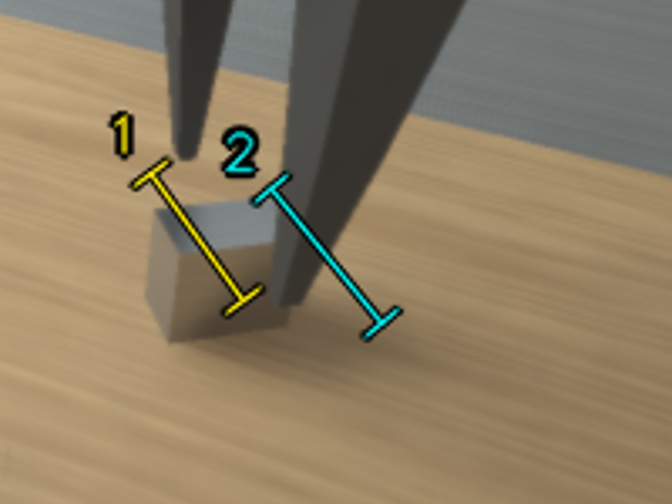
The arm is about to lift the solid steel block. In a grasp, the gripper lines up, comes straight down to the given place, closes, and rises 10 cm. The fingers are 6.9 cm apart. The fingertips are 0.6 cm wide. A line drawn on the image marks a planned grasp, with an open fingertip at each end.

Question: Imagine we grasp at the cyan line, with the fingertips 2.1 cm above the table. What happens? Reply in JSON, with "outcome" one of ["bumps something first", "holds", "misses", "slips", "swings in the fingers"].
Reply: {"outcome": "misses"}
